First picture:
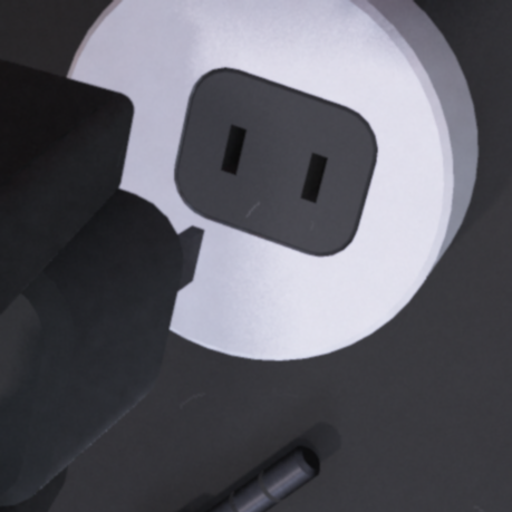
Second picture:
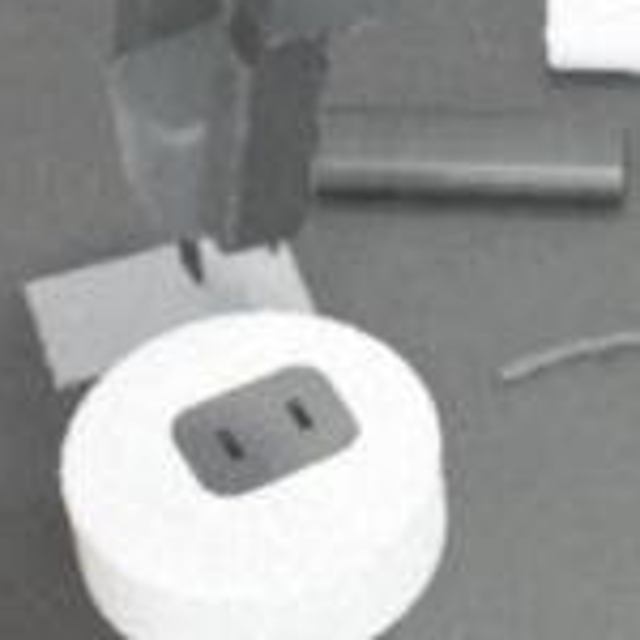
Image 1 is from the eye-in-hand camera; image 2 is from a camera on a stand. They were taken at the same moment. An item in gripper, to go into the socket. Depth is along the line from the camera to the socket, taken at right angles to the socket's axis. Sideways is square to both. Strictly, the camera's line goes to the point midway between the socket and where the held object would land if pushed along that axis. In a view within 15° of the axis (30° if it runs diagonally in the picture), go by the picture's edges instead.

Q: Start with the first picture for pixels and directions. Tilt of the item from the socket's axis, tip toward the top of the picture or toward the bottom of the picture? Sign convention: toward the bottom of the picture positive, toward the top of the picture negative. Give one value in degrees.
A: 0.5

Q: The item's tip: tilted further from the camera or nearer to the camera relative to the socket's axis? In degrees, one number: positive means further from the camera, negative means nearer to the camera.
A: 0.5

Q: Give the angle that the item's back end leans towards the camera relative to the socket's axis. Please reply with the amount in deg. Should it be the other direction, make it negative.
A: 0.5

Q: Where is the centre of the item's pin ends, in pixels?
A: (141, 233)

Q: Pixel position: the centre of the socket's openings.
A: (273, 164)

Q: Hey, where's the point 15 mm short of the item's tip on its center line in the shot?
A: (71, 273)

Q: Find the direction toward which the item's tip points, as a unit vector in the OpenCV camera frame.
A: [0.18, -0.29, 0.94]

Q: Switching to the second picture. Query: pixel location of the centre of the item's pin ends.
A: (231, 258)

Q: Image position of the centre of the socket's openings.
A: (264, 429)

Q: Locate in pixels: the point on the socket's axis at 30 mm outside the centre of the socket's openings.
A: (245, 307)

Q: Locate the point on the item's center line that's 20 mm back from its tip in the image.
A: (215, 167)

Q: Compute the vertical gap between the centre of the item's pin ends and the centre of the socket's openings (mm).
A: 40.9

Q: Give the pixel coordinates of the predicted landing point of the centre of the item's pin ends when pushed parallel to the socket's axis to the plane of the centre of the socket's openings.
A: (257, 427)

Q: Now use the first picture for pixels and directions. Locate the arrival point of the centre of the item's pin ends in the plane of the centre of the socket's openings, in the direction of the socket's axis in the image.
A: (270, 156)
